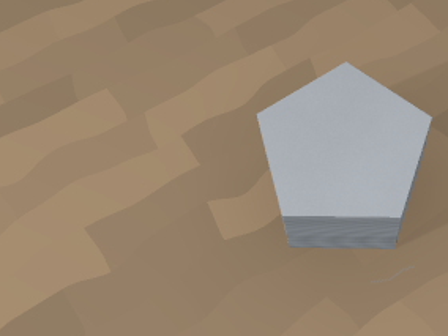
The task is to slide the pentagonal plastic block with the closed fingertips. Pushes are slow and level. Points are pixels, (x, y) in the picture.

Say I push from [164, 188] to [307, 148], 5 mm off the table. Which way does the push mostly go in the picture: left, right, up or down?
right

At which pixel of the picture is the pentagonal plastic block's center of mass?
[343, 162]

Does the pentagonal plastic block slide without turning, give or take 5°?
No.
